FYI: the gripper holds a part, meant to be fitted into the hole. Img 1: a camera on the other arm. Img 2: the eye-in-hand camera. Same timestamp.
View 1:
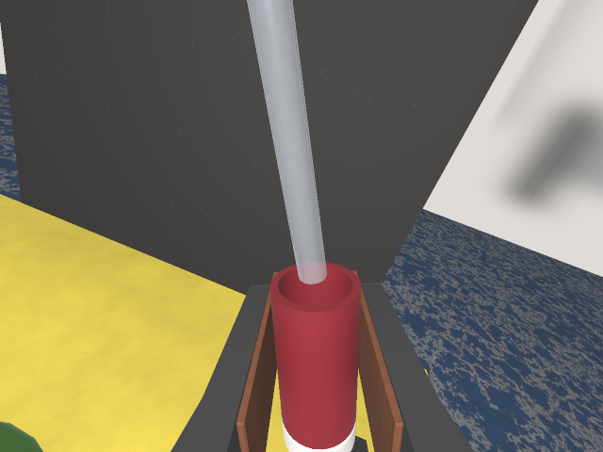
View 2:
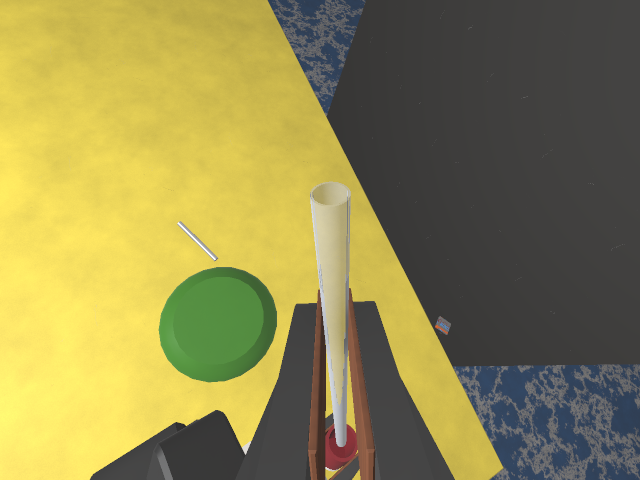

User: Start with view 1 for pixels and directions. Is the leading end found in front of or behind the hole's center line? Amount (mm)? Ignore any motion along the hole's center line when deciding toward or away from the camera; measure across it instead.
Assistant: In front, 0.7 mm

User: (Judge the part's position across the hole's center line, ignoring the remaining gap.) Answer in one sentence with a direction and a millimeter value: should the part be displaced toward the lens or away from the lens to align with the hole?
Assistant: It should be displaced 0.7 mm away from the lens.

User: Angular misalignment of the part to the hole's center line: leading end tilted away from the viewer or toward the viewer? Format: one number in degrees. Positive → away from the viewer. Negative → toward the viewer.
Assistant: 7

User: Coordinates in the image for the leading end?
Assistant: [312, 274]

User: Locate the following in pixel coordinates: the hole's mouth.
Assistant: [315, 283]

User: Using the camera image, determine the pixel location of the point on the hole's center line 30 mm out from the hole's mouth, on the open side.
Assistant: [310, 93]

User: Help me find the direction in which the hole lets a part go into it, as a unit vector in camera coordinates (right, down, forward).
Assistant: [0.04, 0.94, 0.35]

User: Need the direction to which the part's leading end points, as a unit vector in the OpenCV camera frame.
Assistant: [0.14, 0.88, 0.46]

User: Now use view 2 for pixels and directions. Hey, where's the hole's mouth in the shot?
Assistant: [342, 441]

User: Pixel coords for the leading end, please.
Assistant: [341, 441]

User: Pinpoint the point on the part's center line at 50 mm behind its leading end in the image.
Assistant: [339, 412]

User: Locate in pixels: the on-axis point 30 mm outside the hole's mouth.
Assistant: [353, 427]

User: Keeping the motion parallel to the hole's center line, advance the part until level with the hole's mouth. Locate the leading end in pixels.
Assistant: [340, 441]

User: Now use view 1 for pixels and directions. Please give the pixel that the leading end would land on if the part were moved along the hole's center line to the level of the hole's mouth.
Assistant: [313, 285]
